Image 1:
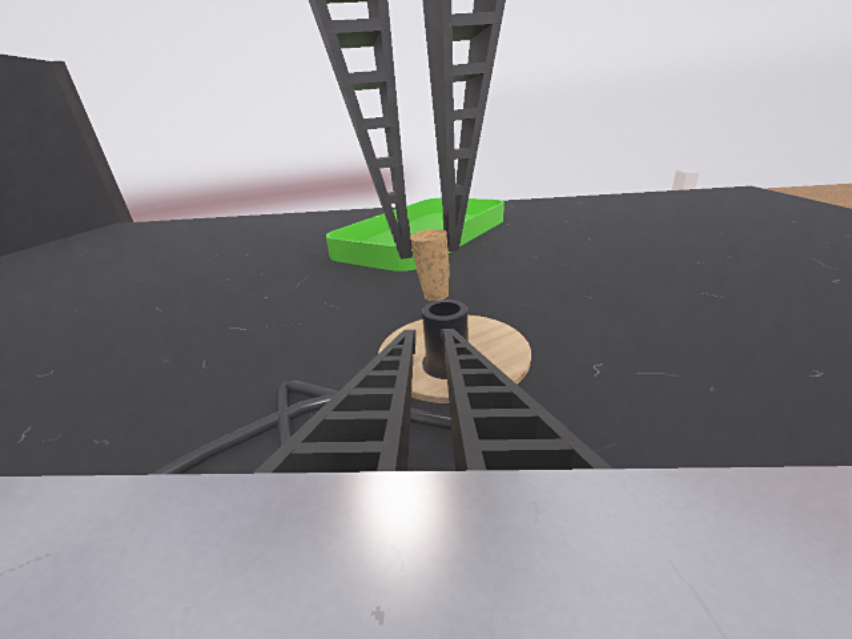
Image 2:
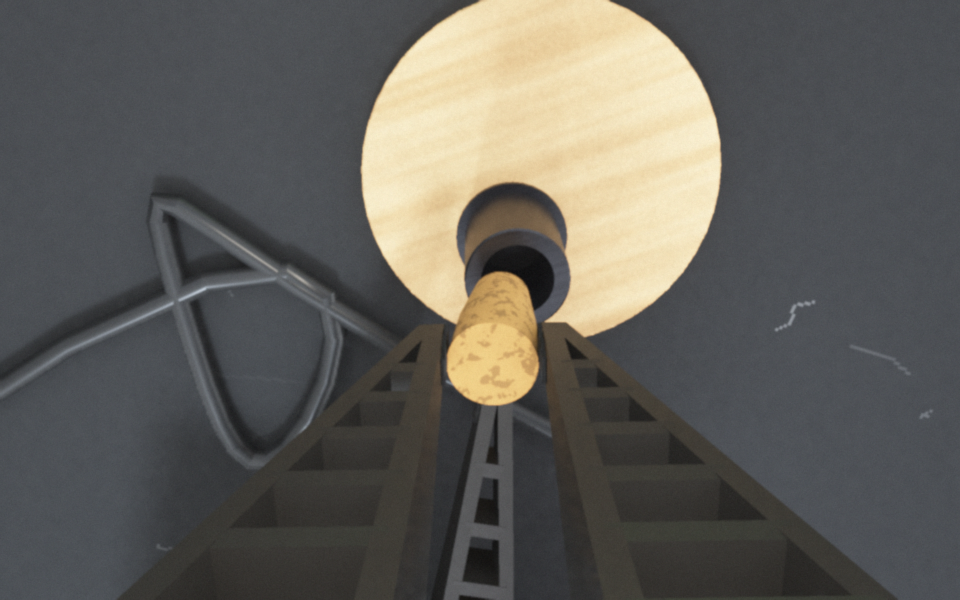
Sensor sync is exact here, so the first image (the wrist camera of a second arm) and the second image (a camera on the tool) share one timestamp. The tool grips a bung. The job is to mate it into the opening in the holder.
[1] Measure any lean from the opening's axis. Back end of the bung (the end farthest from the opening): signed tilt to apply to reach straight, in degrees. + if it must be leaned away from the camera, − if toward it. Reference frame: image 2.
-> -2°
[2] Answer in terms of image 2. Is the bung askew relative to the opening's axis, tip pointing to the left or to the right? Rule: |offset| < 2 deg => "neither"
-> right
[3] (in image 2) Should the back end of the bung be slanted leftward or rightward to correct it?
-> It should be slanted rightward.
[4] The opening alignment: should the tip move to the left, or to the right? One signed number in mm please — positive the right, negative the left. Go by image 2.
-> 3.6
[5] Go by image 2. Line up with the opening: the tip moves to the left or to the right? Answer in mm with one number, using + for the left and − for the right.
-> -3.6
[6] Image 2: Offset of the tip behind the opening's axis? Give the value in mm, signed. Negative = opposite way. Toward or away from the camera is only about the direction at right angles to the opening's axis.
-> 0.5
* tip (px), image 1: (436, 295)
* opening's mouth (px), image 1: (444, 308)
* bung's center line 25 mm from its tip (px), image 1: (429, 240)
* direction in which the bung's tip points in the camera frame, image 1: [0.14, 0.85, 0.51]
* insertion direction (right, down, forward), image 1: [0.08, 0.88, 0.46]
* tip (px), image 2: (500, 298)
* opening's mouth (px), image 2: (517, 280)
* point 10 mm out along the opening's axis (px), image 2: (520, 298)
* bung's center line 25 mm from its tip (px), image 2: (493, 358)
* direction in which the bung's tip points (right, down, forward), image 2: [0.07, -0.39, 0.92]
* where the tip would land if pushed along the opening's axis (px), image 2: (499, 284)
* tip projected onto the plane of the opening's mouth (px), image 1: (437, 310)
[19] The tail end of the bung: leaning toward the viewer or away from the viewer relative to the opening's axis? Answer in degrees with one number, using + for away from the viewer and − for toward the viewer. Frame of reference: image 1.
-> -3
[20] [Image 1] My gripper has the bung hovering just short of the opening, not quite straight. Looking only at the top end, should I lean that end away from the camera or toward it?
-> Away from the camera.
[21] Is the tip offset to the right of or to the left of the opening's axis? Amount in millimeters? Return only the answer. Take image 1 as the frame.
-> left, 3.2 mm
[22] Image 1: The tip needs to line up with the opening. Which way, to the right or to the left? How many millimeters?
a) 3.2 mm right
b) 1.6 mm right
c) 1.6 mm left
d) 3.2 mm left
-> a
